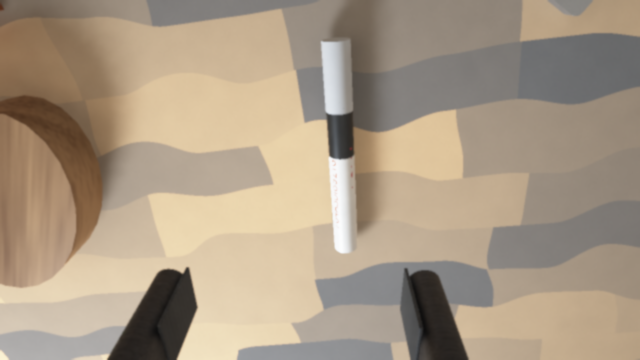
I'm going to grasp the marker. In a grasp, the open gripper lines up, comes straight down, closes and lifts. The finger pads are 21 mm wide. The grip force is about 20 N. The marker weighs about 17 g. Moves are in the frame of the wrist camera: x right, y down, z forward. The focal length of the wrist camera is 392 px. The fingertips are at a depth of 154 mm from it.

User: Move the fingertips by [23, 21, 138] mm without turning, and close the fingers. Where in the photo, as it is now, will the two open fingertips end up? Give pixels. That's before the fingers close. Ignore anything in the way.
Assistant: [284, 264] and [394, 265]

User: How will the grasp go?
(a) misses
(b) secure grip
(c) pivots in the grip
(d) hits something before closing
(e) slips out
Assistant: a

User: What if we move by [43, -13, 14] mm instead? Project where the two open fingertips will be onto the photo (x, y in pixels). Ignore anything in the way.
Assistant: [303, 247] and [495, 248]

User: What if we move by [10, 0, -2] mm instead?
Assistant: [218, 289] and [429, 290]
